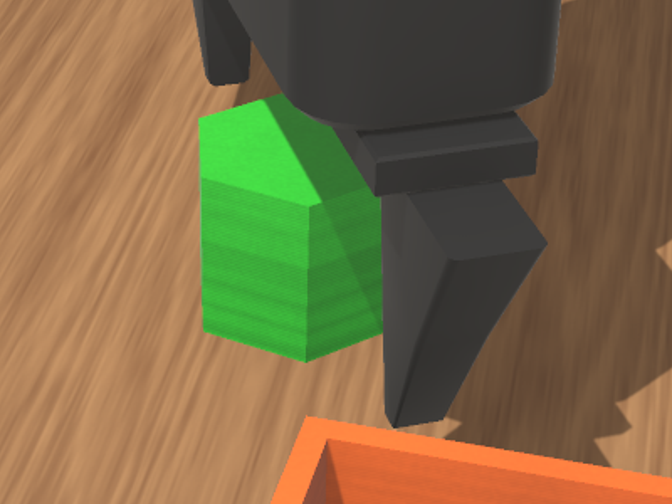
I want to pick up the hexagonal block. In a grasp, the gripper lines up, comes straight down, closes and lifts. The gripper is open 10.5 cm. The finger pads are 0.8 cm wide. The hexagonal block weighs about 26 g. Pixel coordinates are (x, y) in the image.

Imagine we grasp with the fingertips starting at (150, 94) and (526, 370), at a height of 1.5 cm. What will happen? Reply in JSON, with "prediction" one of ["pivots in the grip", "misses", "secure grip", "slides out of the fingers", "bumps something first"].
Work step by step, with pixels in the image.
Way in: clear.
The fingers overlap it by 1.5 cm from their tips.
Width at the pads: 3.3 cm
Once gripped, the pads press on it head-on.
Weight: about 26 g
Center of mass: (299, 222), 0.3 cm horizontally from the middle of where it's gripped
The pads can hold that.
Answer: {"prediction": "secure grip"}
